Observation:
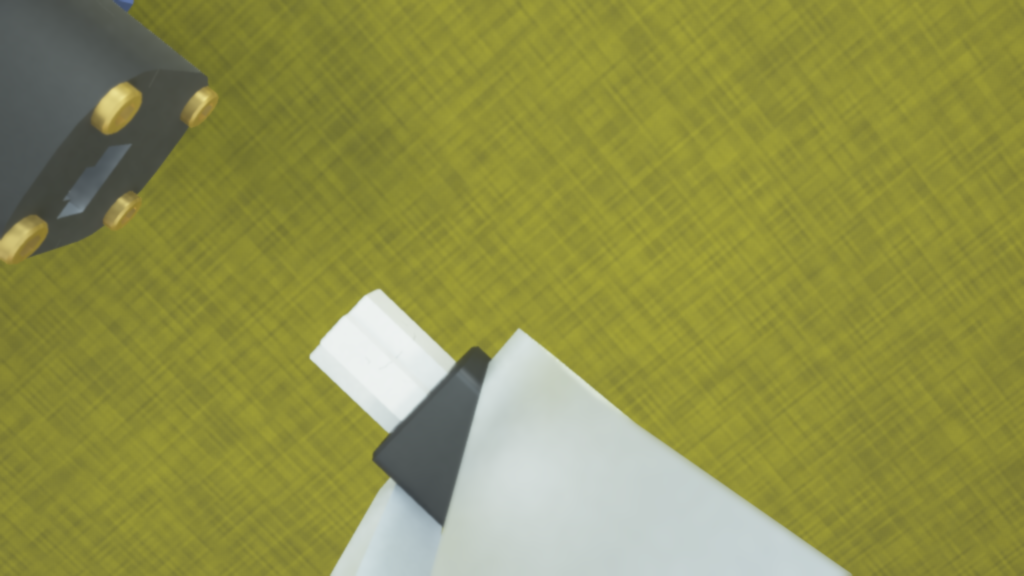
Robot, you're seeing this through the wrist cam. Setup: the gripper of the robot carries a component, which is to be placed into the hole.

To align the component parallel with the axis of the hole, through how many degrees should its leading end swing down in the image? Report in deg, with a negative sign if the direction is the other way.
+6

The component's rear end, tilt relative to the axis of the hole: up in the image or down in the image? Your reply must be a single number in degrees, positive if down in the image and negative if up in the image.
+6

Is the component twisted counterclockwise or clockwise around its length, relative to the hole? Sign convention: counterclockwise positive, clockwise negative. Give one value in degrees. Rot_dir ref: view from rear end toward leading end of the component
+1

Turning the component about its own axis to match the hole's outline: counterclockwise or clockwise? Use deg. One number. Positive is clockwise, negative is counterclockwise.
+1

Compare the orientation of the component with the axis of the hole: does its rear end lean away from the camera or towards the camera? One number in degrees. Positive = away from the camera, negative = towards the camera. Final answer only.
-6

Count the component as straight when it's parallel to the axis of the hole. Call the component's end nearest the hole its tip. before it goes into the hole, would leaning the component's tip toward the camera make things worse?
no

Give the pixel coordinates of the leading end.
x=344, y=321

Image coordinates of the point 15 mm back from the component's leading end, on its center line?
x=424, y=397

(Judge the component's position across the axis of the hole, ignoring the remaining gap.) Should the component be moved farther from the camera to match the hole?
Yes

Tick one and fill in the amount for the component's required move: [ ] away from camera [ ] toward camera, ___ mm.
Away from camera, 4 mm

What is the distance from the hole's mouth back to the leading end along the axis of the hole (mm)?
37 mm

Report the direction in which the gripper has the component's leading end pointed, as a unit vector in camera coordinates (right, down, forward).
[-0.72, -0.69, -0.01]

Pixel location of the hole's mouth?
x=95, y=180

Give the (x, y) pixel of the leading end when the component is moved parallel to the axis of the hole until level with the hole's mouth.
x=114, y=143
